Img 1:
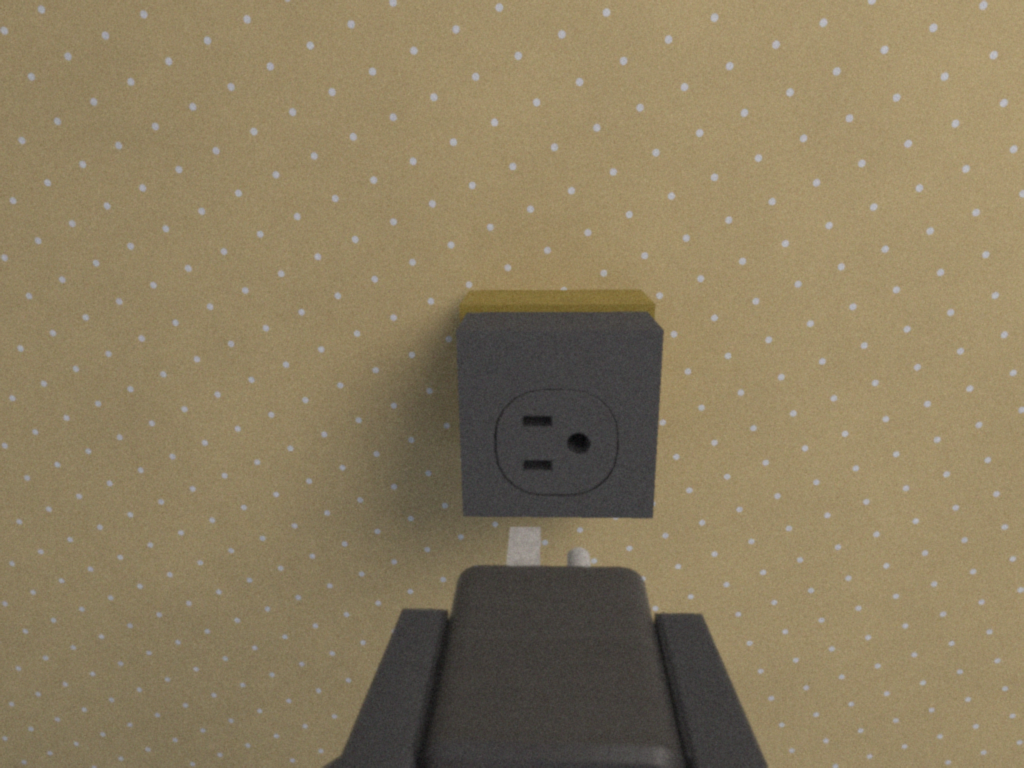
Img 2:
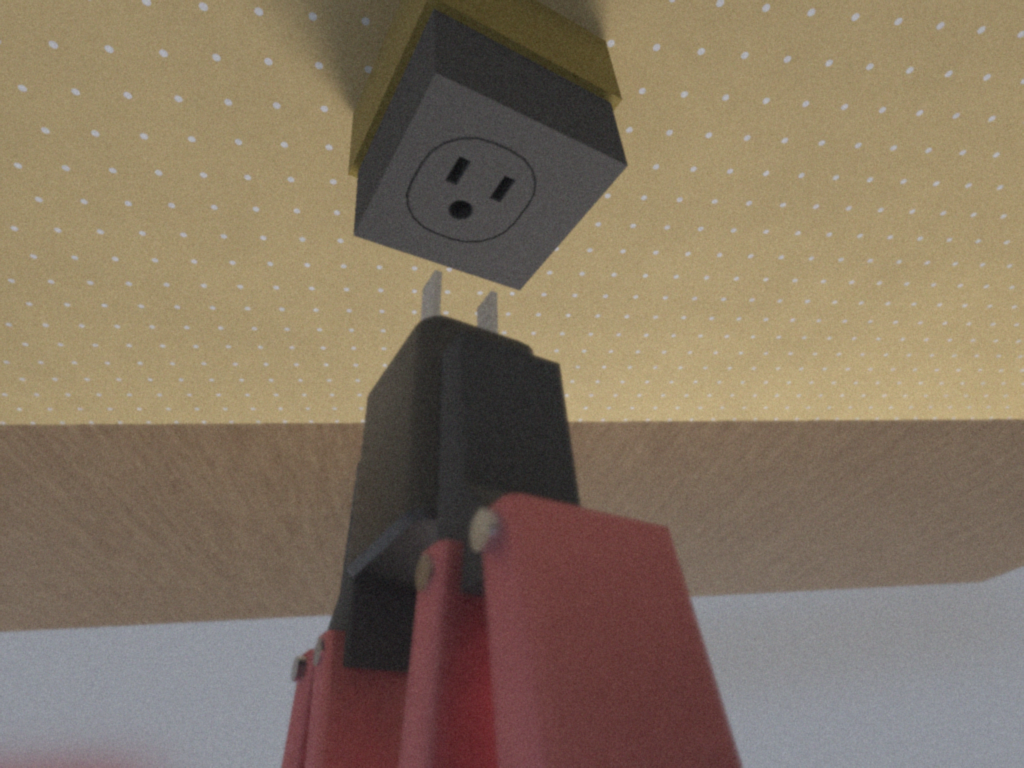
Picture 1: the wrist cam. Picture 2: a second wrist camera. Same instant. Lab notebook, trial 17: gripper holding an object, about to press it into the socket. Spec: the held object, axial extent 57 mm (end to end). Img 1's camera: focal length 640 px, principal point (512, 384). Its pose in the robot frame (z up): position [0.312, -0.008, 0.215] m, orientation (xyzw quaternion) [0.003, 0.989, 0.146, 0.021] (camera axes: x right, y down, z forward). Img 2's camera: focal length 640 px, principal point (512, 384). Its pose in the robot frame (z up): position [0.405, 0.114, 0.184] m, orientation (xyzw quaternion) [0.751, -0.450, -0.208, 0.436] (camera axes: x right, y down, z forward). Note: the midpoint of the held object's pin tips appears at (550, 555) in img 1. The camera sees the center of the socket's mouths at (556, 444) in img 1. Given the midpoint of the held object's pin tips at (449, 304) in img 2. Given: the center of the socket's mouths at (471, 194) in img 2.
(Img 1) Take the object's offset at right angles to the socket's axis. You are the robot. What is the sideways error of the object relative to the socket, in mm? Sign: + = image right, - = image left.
-2.6 mm
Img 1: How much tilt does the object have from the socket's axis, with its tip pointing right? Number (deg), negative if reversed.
1
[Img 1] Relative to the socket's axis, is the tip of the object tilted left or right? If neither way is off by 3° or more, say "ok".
ok
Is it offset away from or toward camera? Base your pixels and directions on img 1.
Away
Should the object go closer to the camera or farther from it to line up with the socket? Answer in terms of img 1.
Closer
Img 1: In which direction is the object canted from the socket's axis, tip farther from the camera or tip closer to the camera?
Closer
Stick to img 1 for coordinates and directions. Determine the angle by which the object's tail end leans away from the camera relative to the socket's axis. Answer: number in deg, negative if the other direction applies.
4
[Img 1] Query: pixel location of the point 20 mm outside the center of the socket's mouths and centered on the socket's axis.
(558, 475)
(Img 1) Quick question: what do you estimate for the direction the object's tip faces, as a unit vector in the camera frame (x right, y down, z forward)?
[0.05, -0.35, 0.93]
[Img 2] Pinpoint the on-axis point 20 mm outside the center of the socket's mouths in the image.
(474, 251)
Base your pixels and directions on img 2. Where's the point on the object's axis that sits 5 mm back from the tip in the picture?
(449, 321)
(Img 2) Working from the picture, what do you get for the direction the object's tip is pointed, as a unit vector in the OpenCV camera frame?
[-0.03, -0.82, 0.57]
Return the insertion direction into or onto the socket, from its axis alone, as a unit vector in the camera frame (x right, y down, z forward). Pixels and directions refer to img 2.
[-0.08, -0.84, 0.53]
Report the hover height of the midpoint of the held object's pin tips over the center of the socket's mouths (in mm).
41.0 mm
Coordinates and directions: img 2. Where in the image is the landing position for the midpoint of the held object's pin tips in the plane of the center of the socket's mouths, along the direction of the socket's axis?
(444, 176)
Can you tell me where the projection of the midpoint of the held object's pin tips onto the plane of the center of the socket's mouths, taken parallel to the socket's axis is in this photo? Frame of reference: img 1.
(547, 473)
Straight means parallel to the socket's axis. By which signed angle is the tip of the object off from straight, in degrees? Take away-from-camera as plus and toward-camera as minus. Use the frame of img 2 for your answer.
+3°
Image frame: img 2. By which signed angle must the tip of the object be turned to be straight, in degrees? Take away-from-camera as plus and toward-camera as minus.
-3°
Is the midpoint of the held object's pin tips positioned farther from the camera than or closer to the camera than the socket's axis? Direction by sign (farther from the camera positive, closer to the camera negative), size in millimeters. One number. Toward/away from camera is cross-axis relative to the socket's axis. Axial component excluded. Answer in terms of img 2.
-6.0
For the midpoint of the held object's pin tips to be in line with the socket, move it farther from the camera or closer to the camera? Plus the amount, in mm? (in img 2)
Farther, 6.0 mm
